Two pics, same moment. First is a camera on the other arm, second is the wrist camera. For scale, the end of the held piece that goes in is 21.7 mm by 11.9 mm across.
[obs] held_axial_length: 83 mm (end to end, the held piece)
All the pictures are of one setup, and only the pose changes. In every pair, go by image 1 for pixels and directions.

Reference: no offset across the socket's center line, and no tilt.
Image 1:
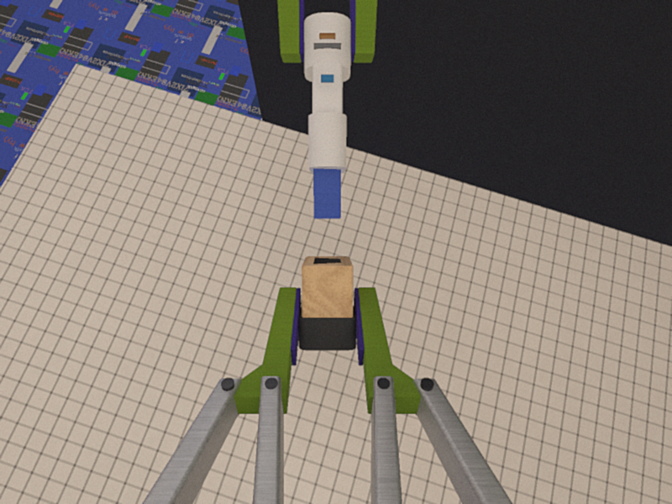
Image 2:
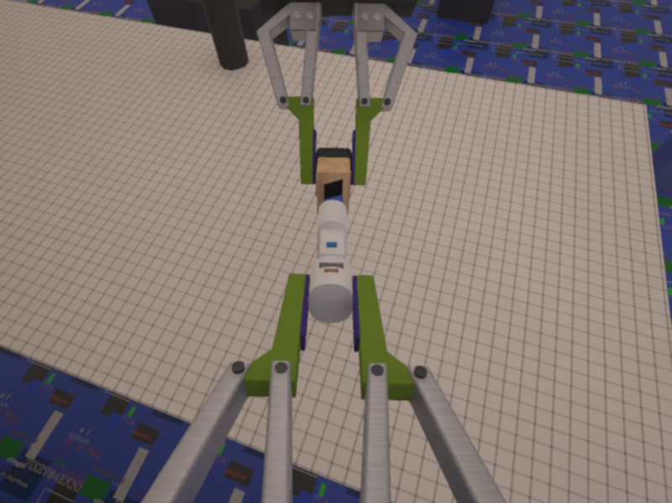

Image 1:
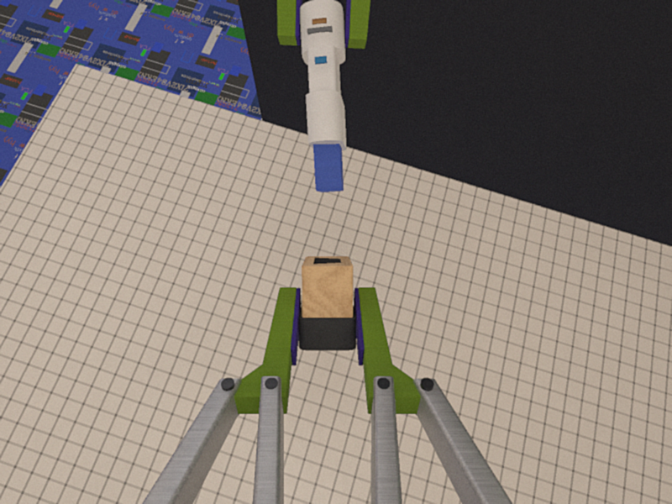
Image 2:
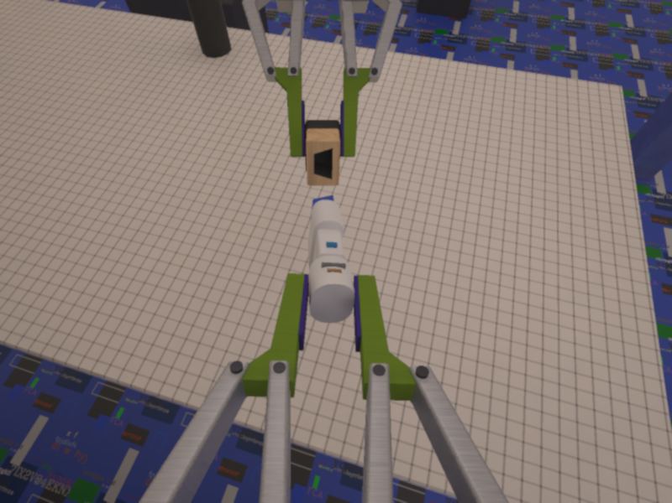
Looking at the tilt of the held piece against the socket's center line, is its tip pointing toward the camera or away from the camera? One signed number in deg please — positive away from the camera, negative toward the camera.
0
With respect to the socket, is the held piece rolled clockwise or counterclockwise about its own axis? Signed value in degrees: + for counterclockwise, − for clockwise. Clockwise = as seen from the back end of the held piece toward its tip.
-7
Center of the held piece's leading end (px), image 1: [330, 191]
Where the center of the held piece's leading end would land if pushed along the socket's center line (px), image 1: [330, 256]
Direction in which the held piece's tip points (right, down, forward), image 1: [0.05, 0.99, 0.11]
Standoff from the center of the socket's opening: 32.4 mm
